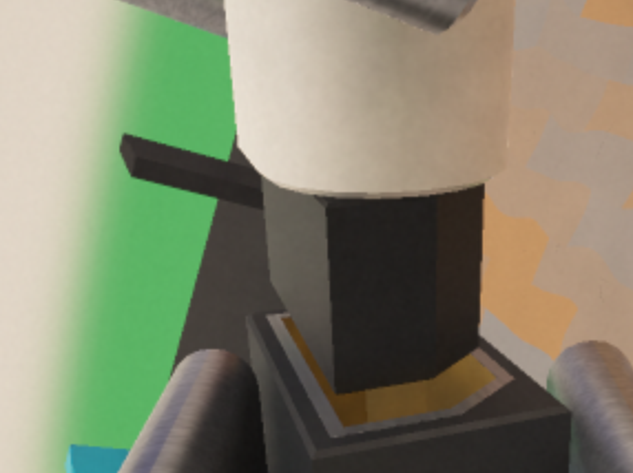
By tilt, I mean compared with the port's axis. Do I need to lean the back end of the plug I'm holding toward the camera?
No.
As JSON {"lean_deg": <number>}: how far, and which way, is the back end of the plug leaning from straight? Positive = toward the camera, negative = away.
{"lean_deg": 4}
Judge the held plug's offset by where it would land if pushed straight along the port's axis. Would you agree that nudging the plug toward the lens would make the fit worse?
No
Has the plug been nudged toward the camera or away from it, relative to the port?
Away from it
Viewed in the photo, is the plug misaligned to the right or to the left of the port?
Left
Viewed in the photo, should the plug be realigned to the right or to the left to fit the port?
Right
